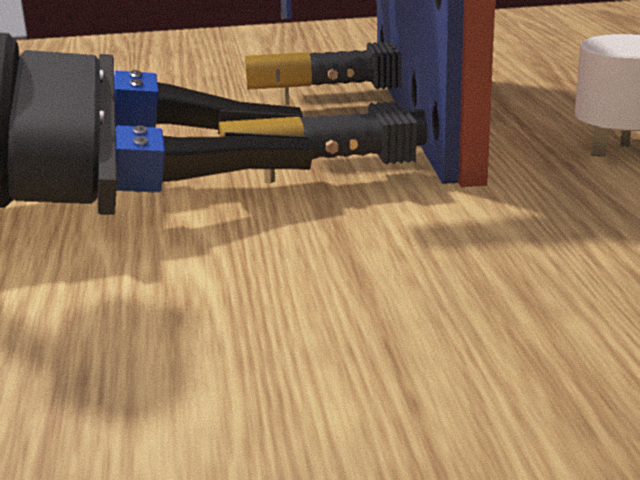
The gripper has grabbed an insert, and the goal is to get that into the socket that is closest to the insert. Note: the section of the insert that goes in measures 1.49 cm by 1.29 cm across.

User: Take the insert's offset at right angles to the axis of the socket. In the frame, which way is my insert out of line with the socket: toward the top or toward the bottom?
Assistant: bottom
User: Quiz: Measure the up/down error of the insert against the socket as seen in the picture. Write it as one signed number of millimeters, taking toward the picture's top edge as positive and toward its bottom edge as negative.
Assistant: -2 mm
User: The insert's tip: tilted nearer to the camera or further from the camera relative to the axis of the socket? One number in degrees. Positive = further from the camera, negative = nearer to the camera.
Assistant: 5
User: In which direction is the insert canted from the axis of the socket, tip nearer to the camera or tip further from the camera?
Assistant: further
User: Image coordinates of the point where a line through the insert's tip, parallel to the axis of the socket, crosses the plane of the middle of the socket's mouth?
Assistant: (438, 128)
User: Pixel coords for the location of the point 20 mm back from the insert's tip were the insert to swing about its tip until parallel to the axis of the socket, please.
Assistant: (375, 132)
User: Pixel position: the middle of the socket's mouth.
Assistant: (435, 123)
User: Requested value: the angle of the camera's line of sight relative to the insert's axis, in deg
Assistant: 74
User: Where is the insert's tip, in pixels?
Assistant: (423, 129)
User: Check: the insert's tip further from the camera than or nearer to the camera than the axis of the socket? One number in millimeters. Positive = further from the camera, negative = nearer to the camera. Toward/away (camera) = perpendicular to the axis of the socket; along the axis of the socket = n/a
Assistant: -5
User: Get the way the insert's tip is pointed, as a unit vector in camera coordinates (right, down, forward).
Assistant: [0.98, -0.09, 0.16]
